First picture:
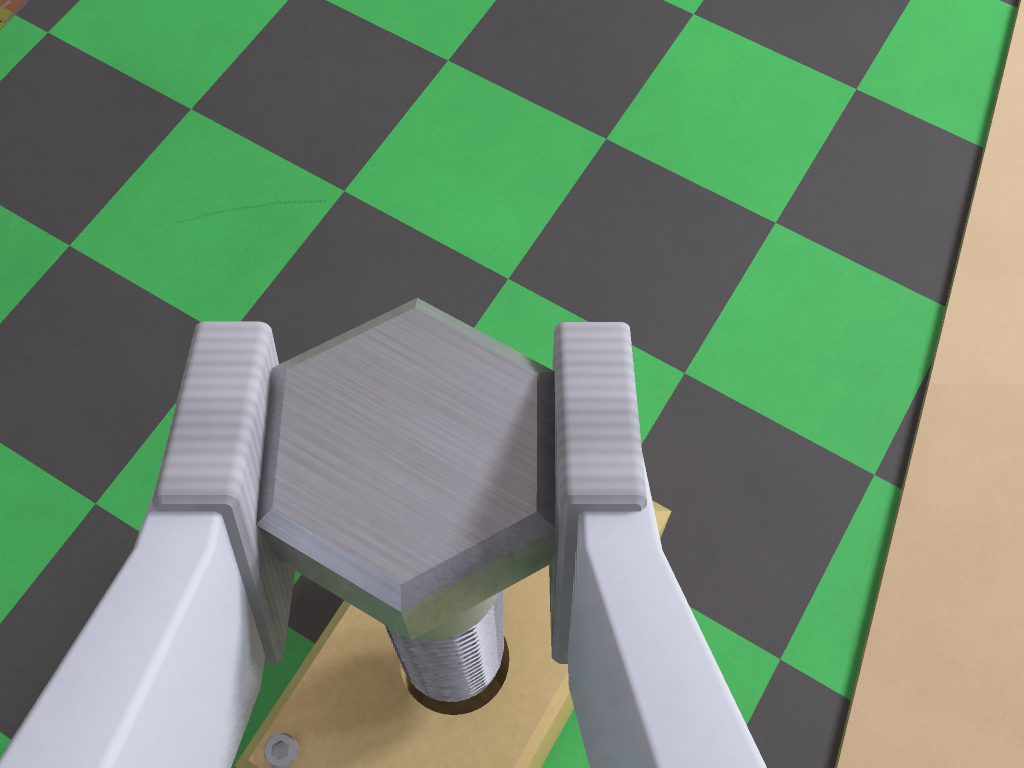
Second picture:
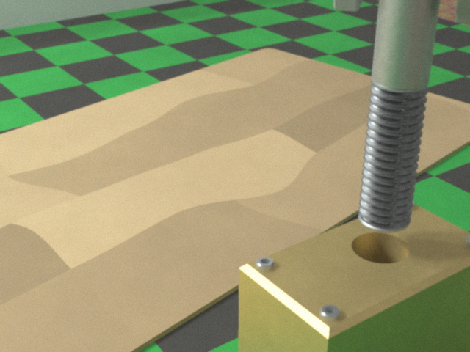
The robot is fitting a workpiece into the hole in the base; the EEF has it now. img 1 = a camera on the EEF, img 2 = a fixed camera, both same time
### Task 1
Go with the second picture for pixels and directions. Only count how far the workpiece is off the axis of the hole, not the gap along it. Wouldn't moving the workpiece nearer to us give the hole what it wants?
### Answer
Yes
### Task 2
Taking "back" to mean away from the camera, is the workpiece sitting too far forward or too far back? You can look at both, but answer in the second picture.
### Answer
too far back
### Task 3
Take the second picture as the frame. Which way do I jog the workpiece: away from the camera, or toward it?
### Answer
toward
